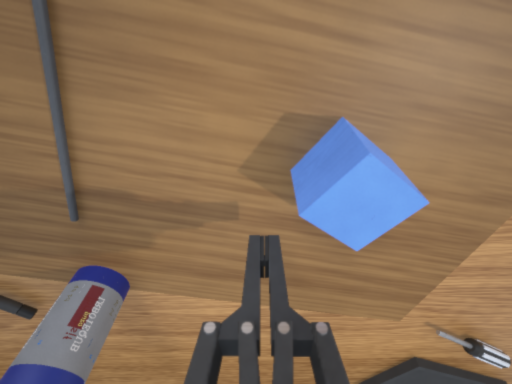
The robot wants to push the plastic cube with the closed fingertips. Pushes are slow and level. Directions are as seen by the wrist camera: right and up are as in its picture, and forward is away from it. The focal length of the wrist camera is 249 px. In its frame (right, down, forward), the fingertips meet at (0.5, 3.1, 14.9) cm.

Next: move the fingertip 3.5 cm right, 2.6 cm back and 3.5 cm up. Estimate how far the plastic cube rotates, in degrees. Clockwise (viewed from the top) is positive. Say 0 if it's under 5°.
40

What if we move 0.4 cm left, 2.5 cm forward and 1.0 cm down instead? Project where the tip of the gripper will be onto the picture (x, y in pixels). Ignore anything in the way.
(257, 251)

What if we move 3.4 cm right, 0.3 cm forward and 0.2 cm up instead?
(320, 240)

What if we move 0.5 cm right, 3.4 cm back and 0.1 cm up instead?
(278, 258)

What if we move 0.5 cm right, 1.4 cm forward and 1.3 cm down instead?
(270, 260)

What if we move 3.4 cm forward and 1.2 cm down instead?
(262, 251)
